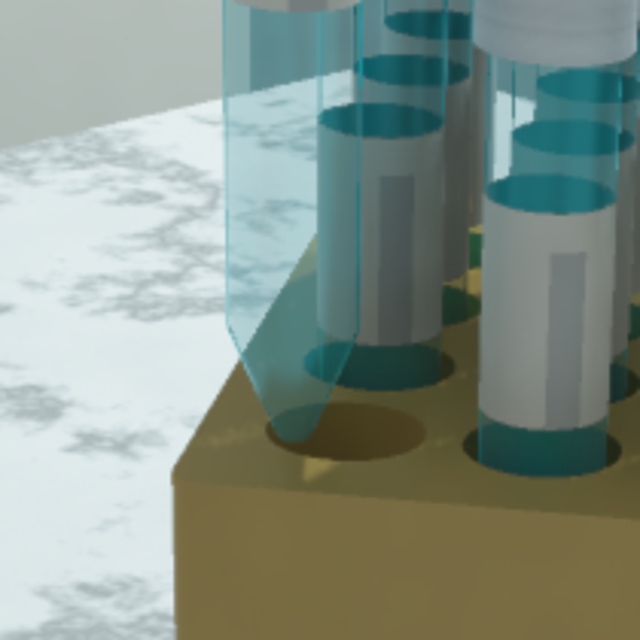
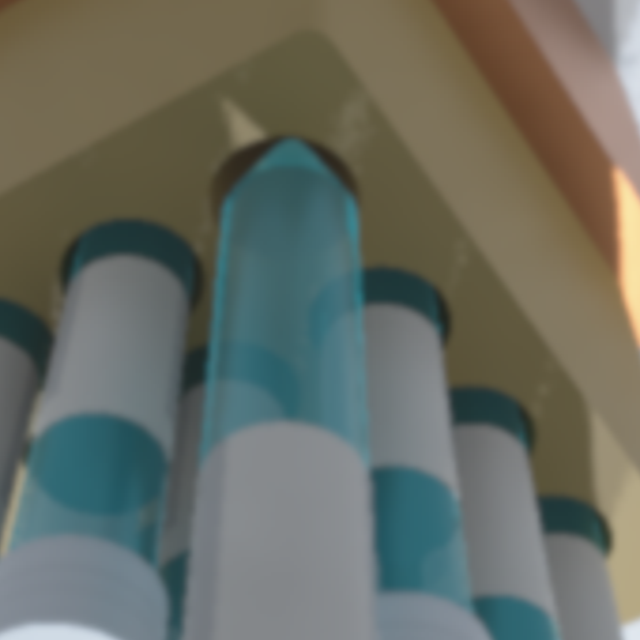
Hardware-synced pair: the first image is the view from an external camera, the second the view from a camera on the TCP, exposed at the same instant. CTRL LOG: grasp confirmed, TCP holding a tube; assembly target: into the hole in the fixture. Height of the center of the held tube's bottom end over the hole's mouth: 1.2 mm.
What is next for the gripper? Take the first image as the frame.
Shift the tube 0.54 cm right and 0.46 cm away from the camera. Then slide it straight in.
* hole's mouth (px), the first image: [346, 431]
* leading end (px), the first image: [293, 435]
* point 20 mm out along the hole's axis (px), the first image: [347, 249]
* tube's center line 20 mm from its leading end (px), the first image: [293, 251]
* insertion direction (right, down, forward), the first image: [-0.09, 0.89, 0.44]
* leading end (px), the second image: [291, 152]
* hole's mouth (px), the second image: [284, 199]
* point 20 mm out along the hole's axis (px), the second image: [280, 321]
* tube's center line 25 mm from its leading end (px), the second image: [288, 306]
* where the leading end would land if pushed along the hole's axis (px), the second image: [291, 146]
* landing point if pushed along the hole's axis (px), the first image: [294, 446]
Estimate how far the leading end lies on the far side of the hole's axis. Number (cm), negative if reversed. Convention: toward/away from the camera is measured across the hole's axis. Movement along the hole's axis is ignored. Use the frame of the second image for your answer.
-0.71
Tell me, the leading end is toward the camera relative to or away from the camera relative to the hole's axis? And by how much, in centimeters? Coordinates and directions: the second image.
0.71 cm toward
